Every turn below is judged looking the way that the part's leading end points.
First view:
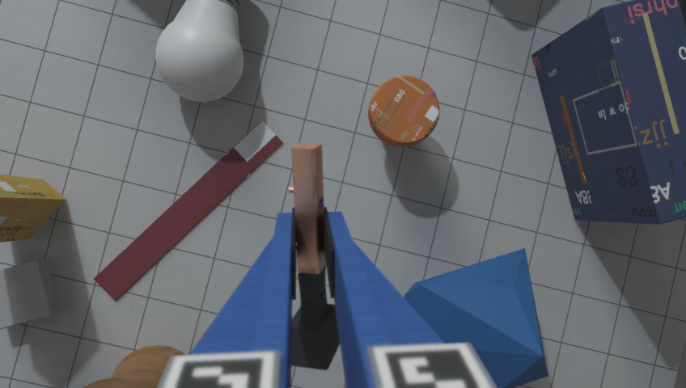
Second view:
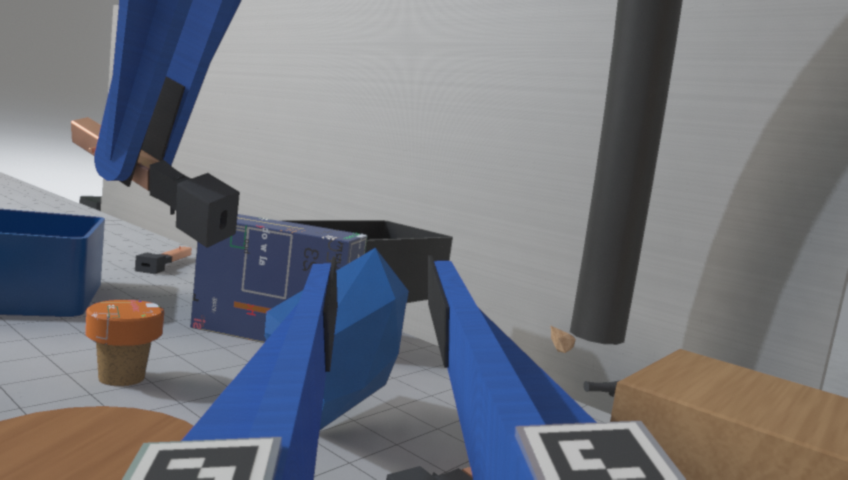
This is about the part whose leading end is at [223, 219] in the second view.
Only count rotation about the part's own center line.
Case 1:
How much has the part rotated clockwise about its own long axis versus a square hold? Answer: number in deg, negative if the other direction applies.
19
